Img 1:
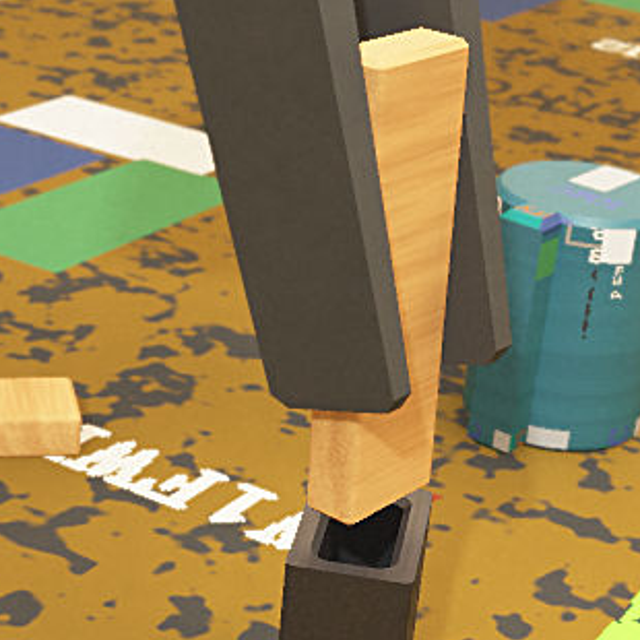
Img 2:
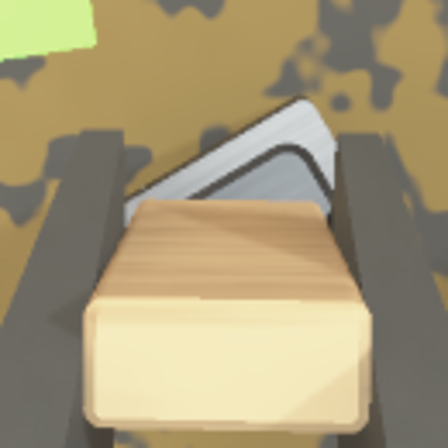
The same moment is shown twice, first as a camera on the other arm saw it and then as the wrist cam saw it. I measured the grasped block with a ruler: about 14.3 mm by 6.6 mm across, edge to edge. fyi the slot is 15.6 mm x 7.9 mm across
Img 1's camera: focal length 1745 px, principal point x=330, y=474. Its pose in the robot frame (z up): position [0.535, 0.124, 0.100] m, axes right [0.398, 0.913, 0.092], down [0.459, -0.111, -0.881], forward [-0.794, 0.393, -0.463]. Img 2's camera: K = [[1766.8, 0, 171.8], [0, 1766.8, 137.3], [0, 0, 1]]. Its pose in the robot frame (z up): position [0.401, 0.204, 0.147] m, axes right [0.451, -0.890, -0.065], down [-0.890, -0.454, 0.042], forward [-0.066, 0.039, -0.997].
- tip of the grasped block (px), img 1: x=369, y=496
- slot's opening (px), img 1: x=362, y=525
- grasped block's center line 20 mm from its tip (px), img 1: x=381, y=327
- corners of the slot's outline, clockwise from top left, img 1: x=337, y=488, x=405, y=498, x=389, y=566, x=315, y=555
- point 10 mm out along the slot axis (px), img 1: x=371, y=444
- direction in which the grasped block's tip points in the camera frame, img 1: [-0.05, 0.88, 0.47]
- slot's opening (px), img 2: x=235, y=238
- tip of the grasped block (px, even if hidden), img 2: x=228, y=241
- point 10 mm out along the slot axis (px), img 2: x=231, y=251
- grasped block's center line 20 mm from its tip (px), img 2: x=227, y=279
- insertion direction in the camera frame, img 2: [0.06, -0.04, 1.00]
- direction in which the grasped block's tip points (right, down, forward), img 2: [0.03, -0.07, 1.00]
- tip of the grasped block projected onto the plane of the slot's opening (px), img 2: x=229, y=237
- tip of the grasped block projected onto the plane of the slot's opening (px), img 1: x=365, y=524

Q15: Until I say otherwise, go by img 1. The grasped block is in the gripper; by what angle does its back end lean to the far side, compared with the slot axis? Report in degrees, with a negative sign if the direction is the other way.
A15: -1

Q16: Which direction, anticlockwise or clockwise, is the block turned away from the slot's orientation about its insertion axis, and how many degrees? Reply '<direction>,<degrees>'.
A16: clockwise,32

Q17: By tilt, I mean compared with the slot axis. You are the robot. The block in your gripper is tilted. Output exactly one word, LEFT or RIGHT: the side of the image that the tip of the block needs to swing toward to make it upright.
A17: LEFT

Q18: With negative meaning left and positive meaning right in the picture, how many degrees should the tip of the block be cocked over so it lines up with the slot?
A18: -2°

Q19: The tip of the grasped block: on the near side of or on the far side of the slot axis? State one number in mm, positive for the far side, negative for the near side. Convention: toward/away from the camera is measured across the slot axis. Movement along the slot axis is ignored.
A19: +0.3

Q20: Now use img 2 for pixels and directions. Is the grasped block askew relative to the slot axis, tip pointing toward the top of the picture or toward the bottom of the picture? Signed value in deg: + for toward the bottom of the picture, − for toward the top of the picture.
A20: -1

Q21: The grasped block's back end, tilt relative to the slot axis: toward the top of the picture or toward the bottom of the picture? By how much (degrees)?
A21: 1 degree down
